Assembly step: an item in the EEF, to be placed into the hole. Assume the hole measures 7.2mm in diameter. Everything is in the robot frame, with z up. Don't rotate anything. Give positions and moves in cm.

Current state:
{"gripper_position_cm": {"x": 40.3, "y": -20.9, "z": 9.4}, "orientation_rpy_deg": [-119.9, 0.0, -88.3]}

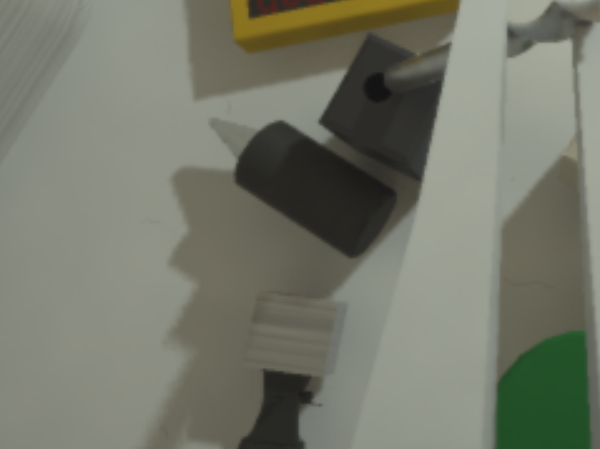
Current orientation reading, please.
[-119.9, 0.0, -88.3]

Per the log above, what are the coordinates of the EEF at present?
{"x": 40.3, "y": -20.9, "z": 9.4}

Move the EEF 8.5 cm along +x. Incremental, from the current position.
{"x": 8.5, "y": 0.0, "z": 0.0}
